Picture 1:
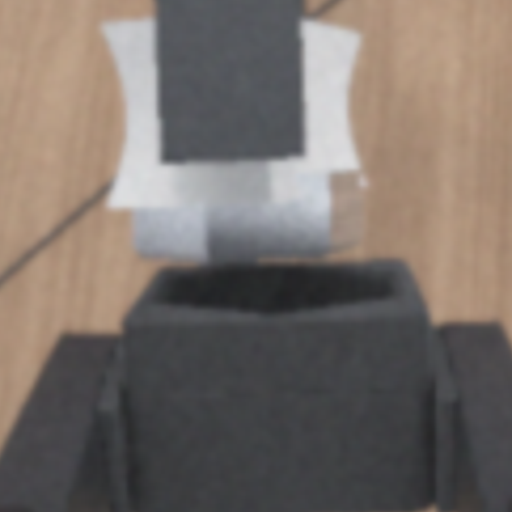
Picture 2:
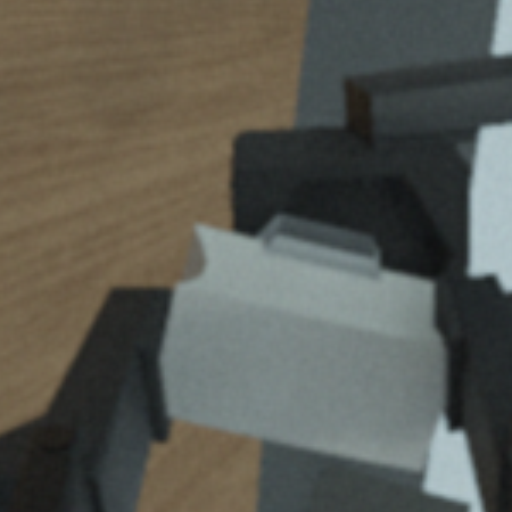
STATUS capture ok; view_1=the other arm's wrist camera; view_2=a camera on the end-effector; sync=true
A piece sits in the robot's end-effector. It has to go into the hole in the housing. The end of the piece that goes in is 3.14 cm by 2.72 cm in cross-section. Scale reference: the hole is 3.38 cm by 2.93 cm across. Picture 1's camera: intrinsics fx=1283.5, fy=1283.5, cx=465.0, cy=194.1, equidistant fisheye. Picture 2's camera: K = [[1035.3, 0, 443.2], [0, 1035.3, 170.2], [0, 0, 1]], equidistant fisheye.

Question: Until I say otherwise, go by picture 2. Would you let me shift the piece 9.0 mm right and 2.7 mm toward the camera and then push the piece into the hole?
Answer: Not yet. Swing the piece's rear end 4° right, pivoting on its leading end. Turn it 17° counterclockwise, as seen from its rear end. Then make that move, and guide it straight in.
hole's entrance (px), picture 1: (278, 286)
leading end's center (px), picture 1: (251, 252)
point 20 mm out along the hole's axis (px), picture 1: (274, 129)
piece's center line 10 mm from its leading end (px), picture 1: (248, 177)
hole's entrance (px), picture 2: (354, 263)
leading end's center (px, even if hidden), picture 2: (306, 294)
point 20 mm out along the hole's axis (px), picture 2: (366, 313)
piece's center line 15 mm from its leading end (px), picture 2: (305, 336)
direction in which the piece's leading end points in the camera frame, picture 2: [-0.11, -0.32, 0.94]
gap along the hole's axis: 3.2 mm
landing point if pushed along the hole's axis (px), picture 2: (305, 286)
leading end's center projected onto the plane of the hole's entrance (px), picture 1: (252, 276)
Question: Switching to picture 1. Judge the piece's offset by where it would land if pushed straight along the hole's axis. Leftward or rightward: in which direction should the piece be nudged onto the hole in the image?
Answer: Rightward
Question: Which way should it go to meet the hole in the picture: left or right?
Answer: Right
